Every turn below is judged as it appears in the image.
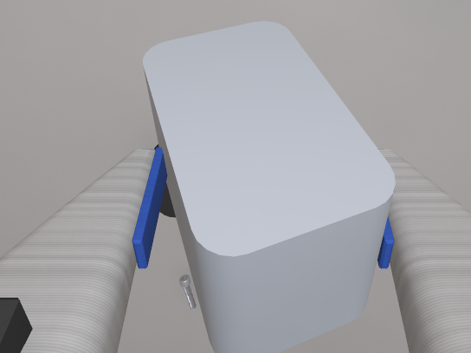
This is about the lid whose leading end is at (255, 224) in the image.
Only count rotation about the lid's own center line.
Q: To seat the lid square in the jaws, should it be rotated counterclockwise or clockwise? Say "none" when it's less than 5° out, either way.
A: clockwise
